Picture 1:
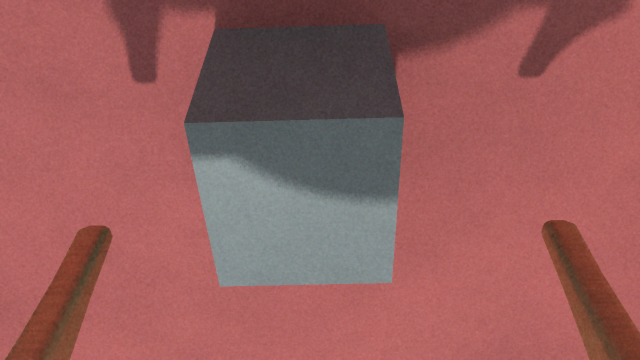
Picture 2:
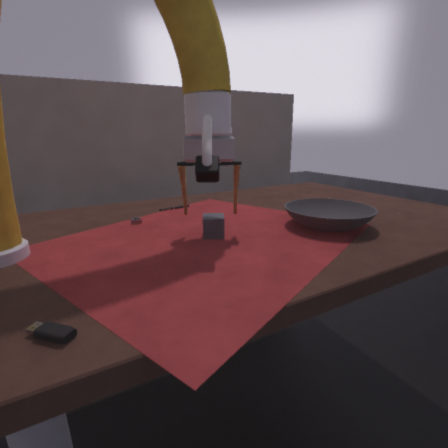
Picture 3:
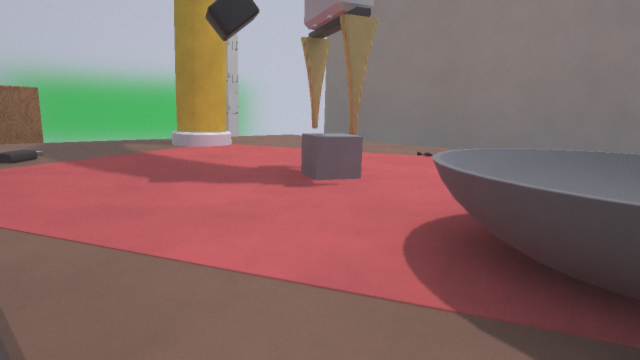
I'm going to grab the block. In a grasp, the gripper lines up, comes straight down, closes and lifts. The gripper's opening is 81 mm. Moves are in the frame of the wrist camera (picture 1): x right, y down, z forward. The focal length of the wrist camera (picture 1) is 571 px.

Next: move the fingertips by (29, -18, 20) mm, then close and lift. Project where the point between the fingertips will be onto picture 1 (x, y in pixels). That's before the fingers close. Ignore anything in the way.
(455, 140)

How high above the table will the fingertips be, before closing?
13 mm

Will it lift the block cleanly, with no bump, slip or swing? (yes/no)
no
